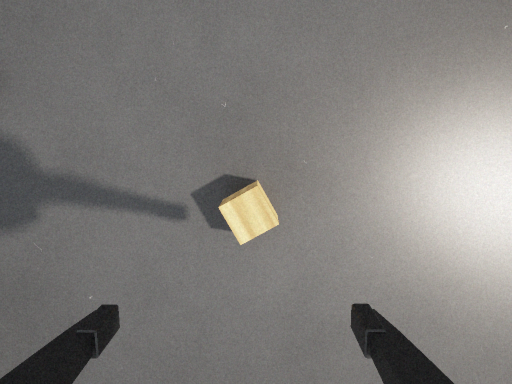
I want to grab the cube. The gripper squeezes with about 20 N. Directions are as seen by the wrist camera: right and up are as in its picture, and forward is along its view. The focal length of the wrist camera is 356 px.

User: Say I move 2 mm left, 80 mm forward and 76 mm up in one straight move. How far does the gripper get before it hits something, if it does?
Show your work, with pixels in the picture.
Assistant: Path of the gripper's tip: (234, 316) to (239, 138)
Height above the table: 103 mm to 12 mm
Nothing is in the way.
Answer: All the way

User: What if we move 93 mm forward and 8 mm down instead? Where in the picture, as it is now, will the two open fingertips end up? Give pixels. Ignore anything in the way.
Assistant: (177, 276) and (310, 275)

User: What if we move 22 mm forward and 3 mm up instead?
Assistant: (139, 290) and (336, 290)
